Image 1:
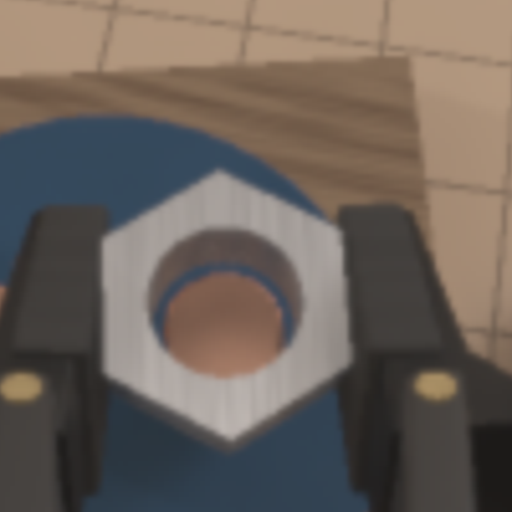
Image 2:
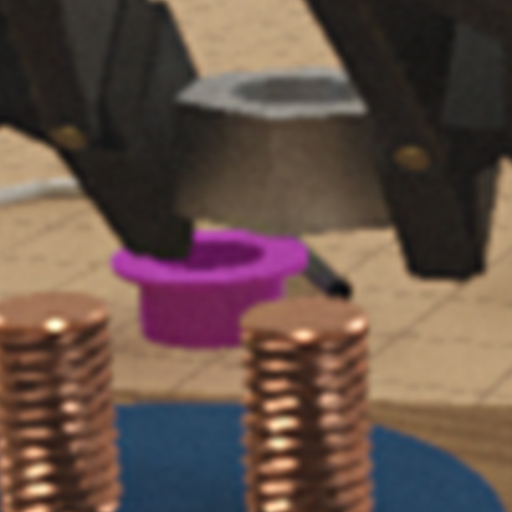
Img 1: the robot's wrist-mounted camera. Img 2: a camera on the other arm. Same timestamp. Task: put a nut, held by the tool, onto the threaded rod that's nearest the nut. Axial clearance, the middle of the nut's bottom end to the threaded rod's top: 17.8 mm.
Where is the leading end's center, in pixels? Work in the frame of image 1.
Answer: (223, 330)

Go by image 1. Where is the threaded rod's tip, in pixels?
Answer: (223, 329)

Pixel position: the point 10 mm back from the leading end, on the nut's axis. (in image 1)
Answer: (224, 313)

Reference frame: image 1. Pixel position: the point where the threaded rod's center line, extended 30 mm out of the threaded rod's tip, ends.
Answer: (218, 279)

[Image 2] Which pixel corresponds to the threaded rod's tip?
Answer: (304, 314)

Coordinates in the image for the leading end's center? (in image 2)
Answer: (297, 206)

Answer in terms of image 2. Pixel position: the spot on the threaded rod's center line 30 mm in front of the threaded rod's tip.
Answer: (300, 117)

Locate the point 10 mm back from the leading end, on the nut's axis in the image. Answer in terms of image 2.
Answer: (298, 138)

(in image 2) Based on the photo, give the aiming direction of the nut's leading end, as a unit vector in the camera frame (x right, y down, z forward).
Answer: [0.02, 0.93, 0.38]

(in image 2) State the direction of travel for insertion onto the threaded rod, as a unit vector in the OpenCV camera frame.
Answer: [0.06, 0.93, 0.37]

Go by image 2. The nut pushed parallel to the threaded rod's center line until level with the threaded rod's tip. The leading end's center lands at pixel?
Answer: (299, 323)

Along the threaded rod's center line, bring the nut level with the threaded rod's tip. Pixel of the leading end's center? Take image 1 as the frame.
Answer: (226, 355)

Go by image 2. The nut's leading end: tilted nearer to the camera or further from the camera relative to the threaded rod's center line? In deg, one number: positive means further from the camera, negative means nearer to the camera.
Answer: +1

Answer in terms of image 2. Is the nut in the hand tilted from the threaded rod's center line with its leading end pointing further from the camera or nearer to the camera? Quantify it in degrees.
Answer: 1° further

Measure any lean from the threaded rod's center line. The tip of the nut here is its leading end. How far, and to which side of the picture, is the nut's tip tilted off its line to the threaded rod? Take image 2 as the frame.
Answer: 2° to the left

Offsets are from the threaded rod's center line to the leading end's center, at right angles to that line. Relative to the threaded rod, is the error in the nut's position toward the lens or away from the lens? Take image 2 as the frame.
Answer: Toward the lens

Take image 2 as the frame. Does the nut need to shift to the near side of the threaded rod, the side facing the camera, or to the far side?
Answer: far

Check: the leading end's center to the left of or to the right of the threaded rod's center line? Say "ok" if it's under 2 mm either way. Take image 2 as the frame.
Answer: ok

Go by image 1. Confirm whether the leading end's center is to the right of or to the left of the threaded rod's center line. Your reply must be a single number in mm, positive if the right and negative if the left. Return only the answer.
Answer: 0
